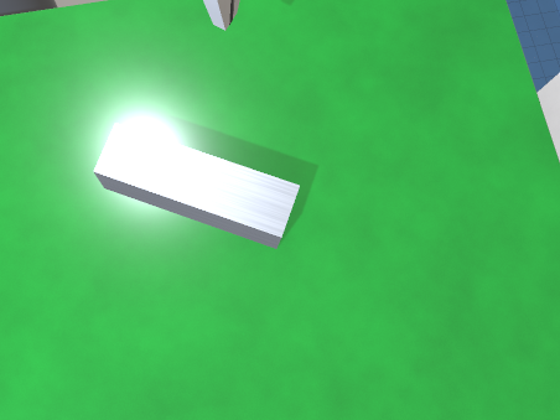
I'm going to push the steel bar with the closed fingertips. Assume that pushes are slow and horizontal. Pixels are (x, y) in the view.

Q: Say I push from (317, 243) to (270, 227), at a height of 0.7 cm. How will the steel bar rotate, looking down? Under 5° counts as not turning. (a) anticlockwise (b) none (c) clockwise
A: b
